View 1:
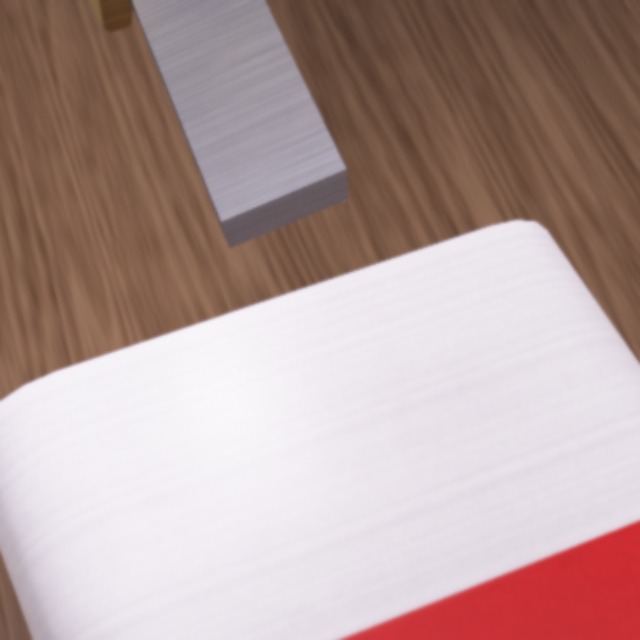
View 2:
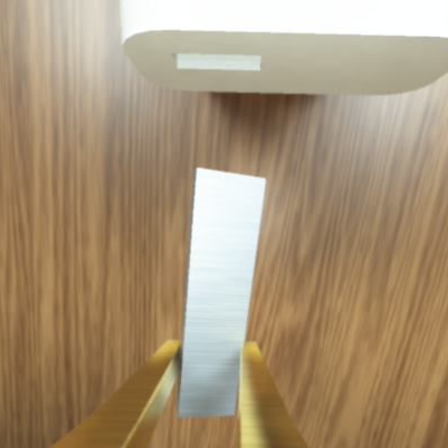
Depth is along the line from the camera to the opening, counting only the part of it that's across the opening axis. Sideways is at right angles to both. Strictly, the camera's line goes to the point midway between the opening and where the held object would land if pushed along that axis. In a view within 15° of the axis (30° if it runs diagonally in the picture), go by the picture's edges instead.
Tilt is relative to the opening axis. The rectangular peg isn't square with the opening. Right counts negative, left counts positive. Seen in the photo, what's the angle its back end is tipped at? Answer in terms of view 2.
6°

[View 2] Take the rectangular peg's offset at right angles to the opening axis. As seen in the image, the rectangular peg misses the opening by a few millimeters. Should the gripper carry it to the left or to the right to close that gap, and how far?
To the left, 3 mm

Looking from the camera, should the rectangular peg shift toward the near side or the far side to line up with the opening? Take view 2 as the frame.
Near side

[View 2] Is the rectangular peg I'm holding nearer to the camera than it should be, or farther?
It's farther than it should be.
